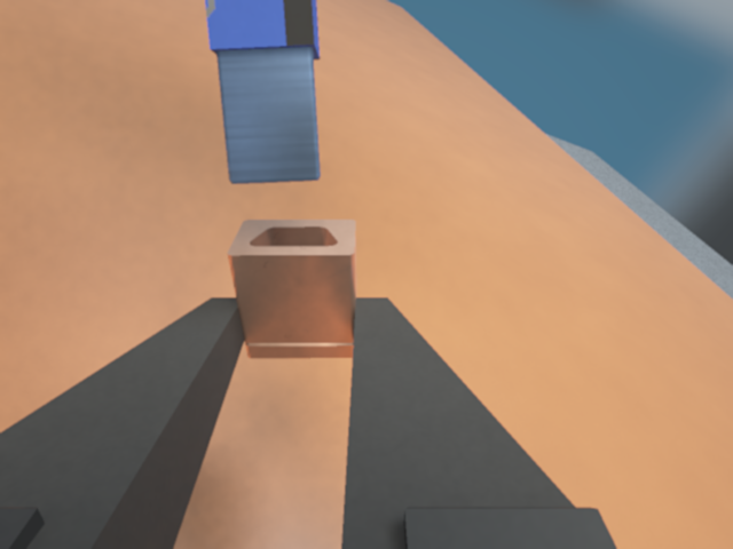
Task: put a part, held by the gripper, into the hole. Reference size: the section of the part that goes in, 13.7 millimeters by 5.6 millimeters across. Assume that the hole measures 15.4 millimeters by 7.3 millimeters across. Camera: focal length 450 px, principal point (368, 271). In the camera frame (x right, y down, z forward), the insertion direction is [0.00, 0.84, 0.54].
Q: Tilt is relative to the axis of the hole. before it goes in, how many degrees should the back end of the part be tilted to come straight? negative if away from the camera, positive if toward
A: +22°

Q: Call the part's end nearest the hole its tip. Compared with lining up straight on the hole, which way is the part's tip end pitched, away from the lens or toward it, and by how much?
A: Toward the lens, 22°

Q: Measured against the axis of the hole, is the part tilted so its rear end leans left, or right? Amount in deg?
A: Right, 2 degrees

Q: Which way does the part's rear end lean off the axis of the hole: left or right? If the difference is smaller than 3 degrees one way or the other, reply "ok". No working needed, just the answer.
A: ok

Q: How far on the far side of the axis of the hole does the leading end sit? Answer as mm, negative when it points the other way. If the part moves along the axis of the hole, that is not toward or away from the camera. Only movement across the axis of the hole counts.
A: -4.7

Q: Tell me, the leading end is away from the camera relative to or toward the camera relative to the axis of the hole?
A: Toward
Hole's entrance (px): (295, 236)
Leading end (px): (278, 182)
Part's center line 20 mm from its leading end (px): (267, 43)
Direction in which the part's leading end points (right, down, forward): [0.04, 0.98, 0.18]
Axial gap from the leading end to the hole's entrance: 12.1 mm
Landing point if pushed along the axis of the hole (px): (285, 250)
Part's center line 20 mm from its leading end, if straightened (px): (261, 37)
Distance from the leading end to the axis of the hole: 5.1 mm
